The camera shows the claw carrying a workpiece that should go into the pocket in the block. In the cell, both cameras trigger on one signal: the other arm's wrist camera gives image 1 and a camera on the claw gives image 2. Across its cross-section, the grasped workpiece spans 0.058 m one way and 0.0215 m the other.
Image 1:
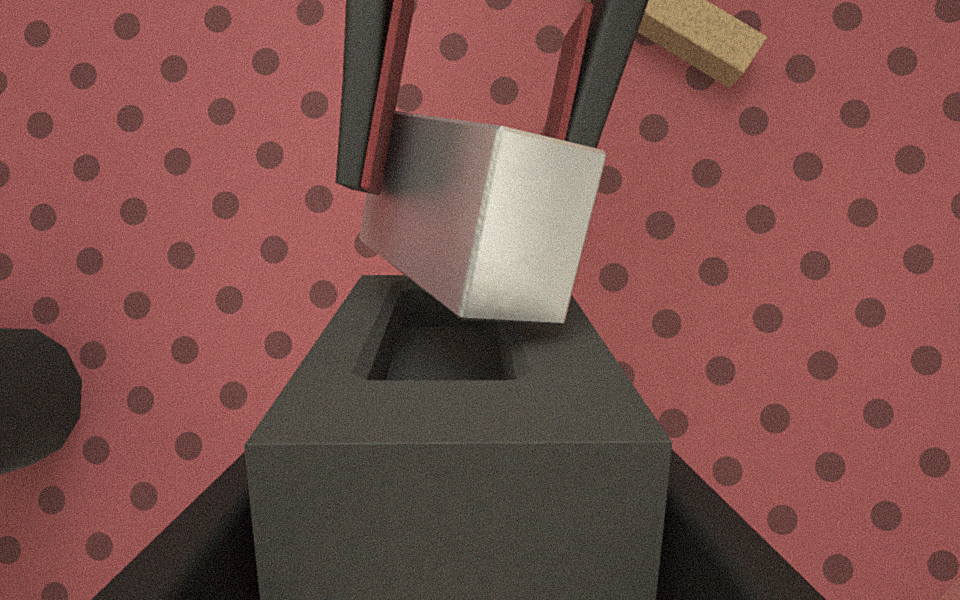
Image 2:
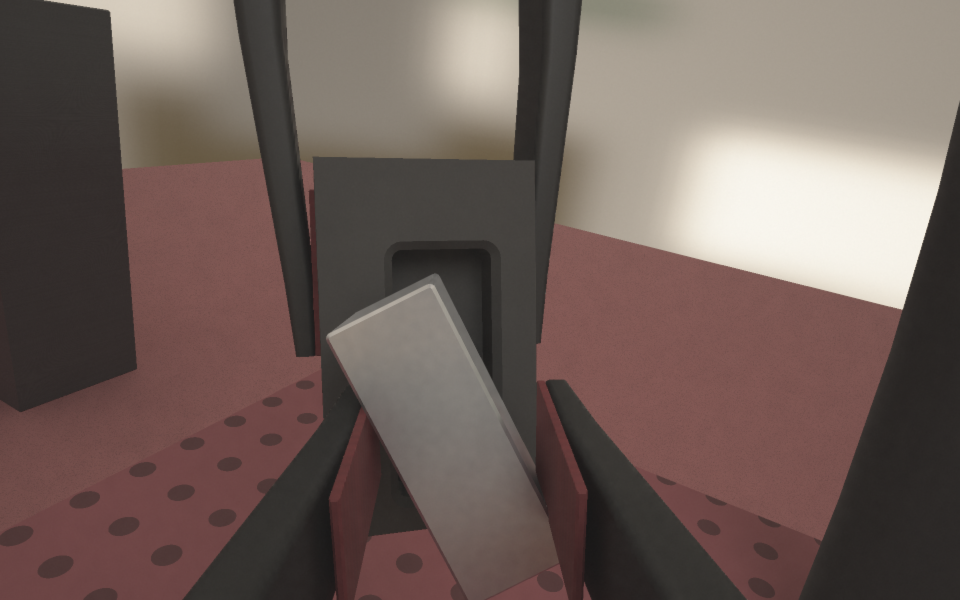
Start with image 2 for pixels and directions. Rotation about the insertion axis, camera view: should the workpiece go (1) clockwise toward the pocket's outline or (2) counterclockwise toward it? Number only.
1
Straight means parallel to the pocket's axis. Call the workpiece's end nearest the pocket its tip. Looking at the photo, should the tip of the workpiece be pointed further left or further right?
It should be pointed further left.
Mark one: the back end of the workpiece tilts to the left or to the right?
left
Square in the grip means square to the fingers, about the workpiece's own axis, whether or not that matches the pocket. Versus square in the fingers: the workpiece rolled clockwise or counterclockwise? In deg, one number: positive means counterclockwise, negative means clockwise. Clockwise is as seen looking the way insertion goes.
+26
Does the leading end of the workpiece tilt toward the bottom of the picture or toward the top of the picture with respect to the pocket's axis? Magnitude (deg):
1° up
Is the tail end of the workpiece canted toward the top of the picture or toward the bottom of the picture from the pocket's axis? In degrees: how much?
1° down
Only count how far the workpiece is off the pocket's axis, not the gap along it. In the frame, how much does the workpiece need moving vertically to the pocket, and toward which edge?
5.4 mm, toward the top edge
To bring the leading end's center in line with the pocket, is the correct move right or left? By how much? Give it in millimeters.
0.1 mm left
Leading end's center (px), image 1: (446, 276)
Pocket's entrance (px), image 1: (445, 317)
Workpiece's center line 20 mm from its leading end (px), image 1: (465, 181)
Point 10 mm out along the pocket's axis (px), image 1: (445, 270)
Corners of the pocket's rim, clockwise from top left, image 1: (400, 281), (496, 282), (518, 375), (362, 375)
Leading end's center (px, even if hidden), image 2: (452, 404)
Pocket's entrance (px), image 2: (446, 374)
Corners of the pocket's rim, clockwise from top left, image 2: (392, 250), (492, 248), (496, 490), (399, 501)
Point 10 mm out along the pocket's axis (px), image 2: (454, 383)
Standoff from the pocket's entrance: 7.3 mm
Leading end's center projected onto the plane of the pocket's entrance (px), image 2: (446, 396)
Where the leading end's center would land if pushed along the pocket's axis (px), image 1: (446, 310)
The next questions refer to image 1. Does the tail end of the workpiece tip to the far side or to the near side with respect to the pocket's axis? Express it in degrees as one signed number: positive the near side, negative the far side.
-1
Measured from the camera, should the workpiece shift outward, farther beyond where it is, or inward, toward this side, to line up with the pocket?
Inward
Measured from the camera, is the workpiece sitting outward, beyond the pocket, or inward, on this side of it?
Outward
